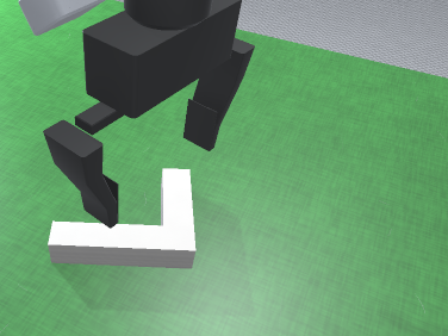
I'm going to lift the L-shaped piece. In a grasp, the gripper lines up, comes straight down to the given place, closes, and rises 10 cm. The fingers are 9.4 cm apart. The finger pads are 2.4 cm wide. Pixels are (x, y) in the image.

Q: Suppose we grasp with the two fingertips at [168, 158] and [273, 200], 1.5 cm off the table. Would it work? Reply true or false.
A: false
